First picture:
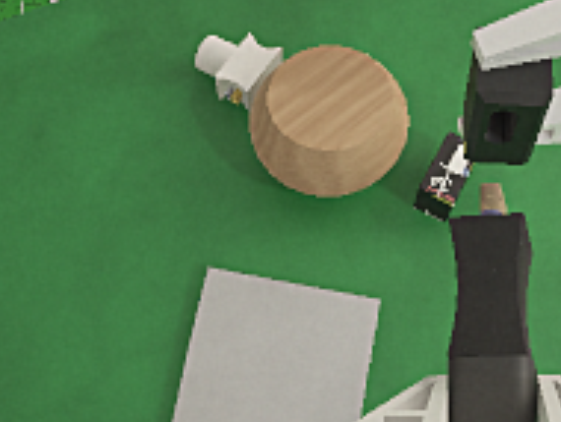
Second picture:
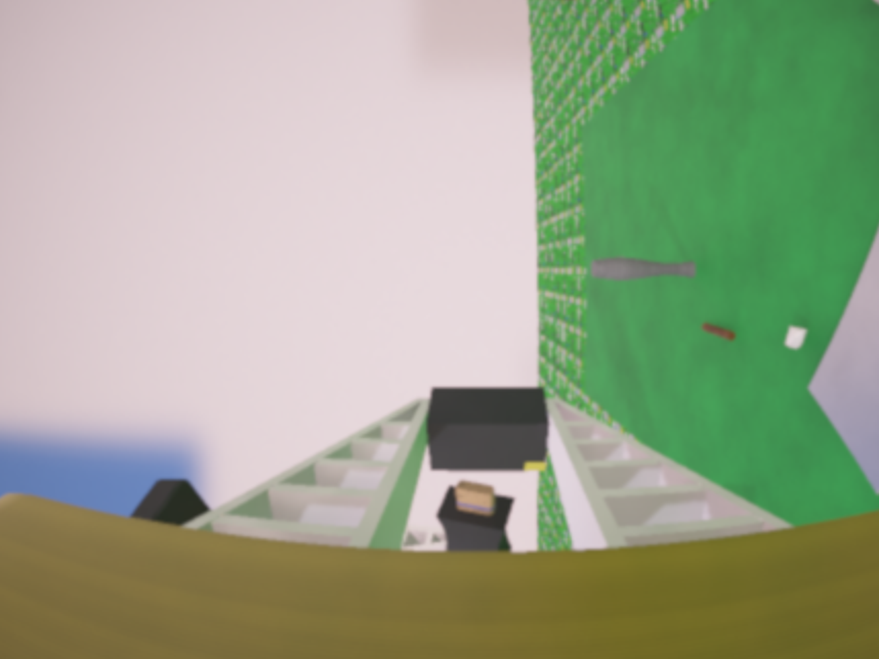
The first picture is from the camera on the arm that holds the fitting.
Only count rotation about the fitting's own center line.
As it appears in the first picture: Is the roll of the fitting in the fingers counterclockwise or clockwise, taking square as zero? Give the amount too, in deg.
Counterclockwise, 7°
